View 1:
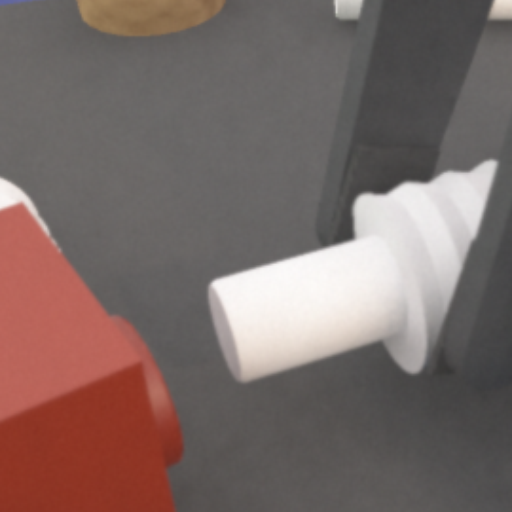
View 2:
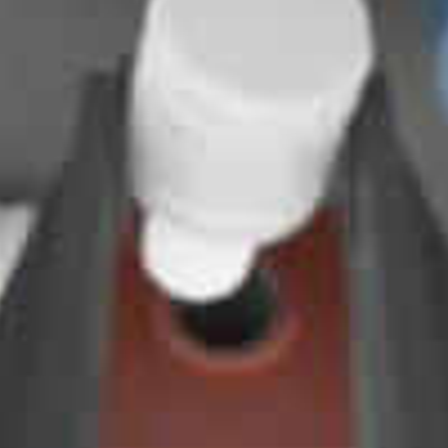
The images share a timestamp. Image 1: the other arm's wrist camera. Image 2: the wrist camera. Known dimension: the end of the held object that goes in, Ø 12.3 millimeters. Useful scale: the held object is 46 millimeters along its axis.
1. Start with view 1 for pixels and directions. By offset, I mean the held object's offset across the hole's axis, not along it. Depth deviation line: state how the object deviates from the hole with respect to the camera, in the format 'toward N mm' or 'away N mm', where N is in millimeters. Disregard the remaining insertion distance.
away 2.7 mm
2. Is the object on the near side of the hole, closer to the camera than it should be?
No
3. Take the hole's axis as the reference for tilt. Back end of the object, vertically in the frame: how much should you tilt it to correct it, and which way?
6.6°, up
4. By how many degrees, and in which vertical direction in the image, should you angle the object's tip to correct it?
6.6° down
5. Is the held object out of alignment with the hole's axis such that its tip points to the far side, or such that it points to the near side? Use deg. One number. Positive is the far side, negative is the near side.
7.3
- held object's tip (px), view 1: (224, 333)
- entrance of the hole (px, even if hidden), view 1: (148, 388)
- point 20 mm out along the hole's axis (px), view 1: (305, 319)
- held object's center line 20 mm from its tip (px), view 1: (382, 285)
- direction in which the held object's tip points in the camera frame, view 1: [-0.91, 0.28, -0.30]
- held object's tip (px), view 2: (195, 252)
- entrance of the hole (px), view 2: (226, 300)
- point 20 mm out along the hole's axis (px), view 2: (225, 213)
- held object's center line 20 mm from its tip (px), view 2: (222, 158)
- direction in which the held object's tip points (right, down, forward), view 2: [-0.16, 0.65, 0.74]
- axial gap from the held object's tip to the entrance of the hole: 11.2 mm
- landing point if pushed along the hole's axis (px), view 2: (197, 299)
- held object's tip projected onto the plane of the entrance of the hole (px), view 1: (135, 371)
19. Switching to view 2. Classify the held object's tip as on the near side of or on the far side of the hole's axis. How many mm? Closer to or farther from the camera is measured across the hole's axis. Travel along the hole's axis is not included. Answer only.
0.3 mm to the far side
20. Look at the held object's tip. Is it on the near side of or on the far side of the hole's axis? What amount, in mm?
0.3 mm to the far side
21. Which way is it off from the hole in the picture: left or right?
Left
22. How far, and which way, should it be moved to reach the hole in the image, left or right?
3.6 mm right
